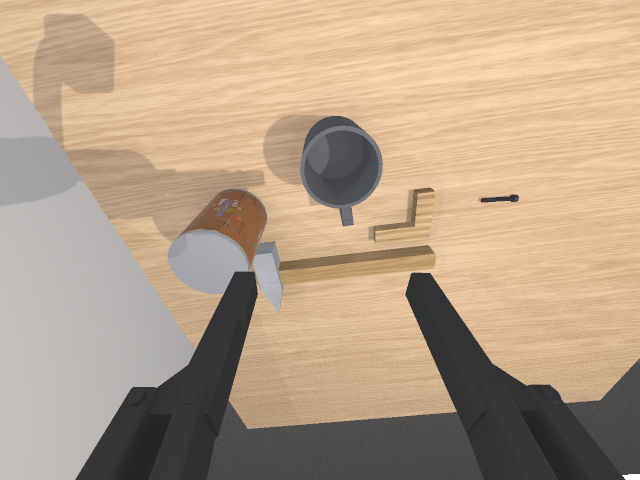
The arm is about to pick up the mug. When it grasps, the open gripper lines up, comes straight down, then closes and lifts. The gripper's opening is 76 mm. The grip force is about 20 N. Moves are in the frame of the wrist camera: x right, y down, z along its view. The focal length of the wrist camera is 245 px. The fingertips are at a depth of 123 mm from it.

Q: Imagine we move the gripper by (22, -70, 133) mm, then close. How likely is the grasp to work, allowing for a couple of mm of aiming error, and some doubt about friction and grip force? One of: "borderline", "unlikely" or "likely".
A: borderline
